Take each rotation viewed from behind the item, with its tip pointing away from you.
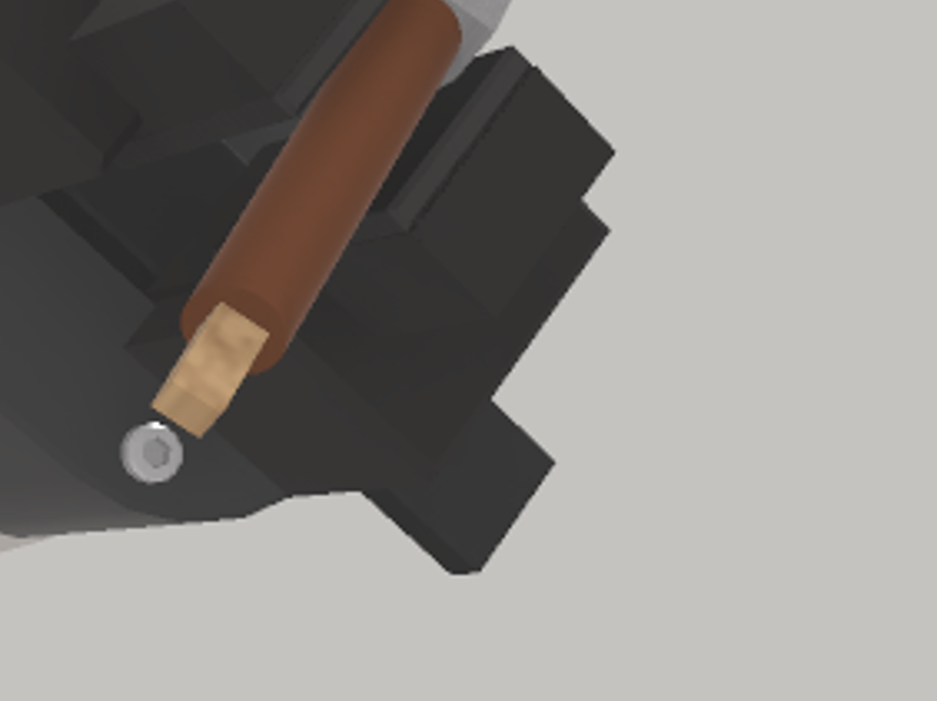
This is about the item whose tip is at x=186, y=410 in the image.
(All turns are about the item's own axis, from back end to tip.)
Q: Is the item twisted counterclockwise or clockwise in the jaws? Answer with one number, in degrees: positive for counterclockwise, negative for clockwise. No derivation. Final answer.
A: -15
